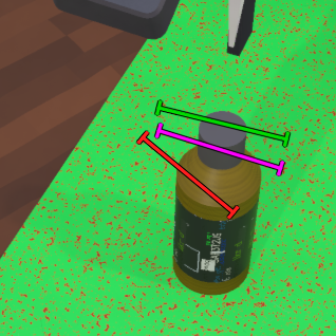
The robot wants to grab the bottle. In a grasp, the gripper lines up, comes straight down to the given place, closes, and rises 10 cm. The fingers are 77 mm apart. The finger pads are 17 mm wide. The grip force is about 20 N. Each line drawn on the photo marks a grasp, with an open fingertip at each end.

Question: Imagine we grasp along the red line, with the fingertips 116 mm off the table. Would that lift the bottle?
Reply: No
